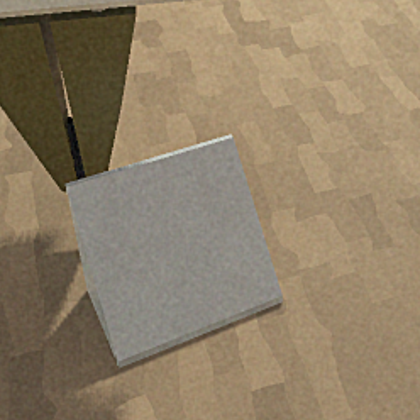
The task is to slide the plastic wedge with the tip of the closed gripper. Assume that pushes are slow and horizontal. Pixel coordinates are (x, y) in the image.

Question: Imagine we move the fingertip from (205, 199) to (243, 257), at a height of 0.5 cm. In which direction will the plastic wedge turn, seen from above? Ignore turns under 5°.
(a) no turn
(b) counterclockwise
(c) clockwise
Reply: c
